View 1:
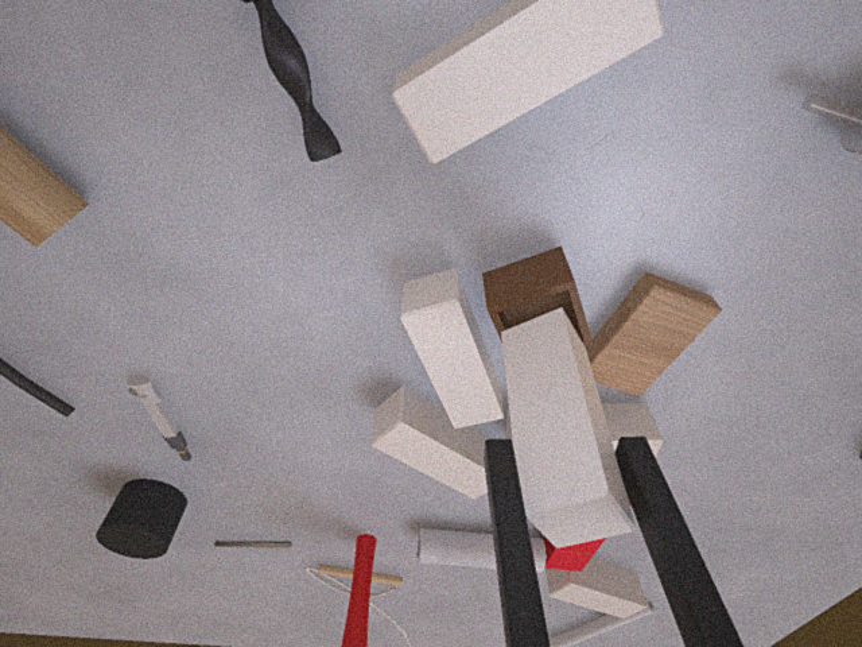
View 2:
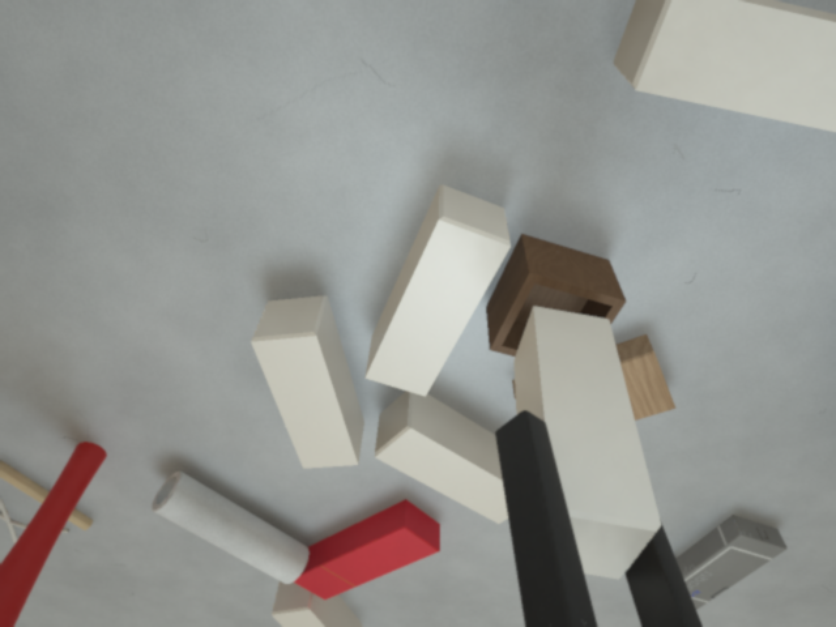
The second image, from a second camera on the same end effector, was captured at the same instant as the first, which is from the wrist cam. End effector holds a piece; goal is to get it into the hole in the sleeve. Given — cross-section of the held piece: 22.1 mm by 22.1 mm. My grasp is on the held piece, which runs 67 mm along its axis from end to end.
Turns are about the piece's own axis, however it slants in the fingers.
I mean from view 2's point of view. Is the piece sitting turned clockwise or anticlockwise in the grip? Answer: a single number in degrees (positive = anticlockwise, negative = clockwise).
31

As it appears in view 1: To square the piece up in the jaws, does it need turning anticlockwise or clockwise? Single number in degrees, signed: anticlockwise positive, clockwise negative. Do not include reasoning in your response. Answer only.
-31

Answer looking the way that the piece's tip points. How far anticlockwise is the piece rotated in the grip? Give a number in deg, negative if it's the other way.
31
